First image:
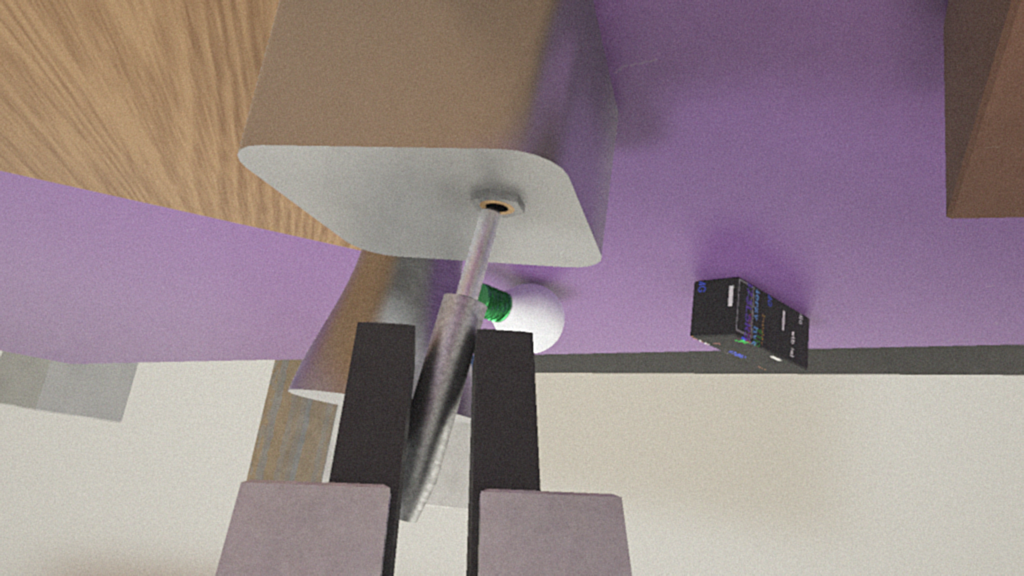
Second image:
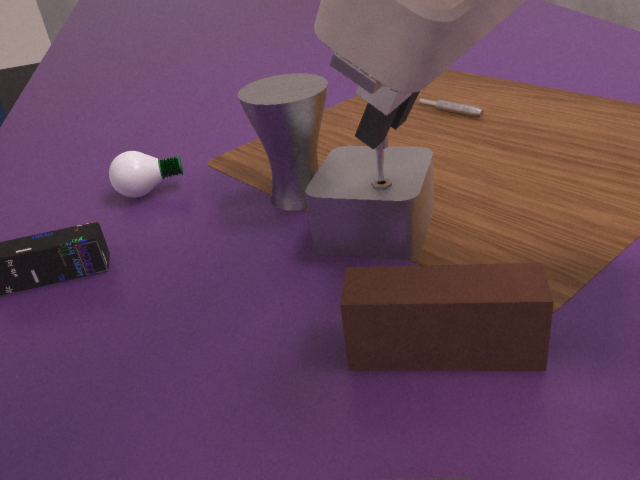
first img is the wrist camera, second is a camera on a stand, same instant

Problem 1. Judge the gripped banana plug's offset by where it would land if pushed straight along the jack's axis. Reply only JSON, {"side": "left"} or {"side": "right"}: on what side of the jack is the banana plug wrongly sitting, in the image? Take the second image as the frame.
{"side": "left"}
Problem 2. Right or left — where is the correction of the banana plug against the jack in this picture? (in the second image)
Right
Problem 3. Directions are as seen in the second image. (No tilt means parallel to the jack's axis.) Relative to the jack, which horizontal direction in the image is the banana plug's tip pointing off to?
Left
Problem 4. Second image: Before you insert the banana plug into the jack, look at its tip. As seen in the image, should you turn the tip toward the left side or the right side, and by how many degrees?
The right side, 3 degrees
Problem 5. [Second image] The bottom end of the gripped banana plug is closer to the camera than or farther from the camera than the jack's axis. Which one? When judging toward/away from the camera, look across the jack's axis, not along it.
Farther
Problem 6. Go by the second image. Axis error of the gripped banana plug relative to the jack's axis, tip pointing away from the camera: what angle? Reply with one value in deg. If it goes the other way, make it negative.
-6
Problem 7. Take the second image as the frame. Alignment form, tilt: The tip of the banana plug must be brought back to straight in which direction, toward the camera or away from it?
The tip must be brought back 6° away from the camera.
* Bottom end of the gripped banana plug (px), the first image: (492, 210)
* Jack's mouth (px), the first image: (497, 207)
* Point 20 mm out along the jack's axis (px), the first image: (479, 311)
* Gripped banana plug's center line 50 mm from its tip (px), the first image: (412, 479)
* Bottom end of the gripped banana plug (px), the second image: (380, 180)
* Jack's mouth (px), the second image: (381, 182)
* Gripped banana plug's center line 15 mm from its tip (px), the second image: (379, 152)
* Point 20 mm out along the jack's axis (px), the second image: (379, 146)
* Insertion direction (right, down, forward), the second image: [0.12, 0.84, 0.53]
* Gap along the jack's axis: 0.3 mm
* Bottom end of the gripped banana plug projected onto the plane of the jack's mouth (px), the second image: (380, 181)
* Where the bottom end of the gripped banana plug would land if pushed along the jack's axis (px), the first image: (492, 209)
